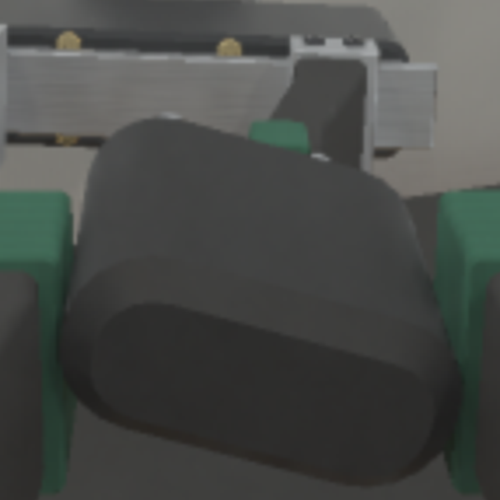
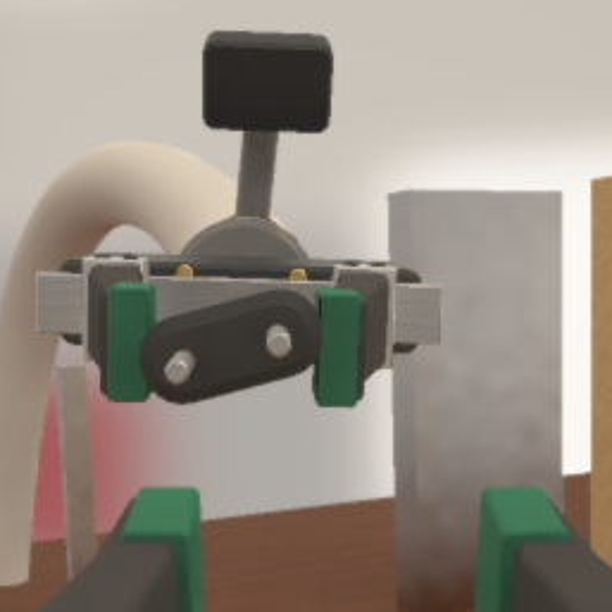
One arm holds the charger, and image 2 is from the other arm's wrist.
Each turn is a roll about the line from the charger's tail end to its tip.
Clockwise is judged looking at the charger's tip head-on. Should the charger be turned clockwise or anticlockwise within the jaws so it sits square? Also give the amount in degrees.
clockwise, 17°
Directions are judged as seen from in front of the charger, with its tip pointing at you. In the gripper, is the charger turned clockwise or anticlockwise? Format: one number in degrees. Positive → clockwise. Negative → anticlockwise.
-17
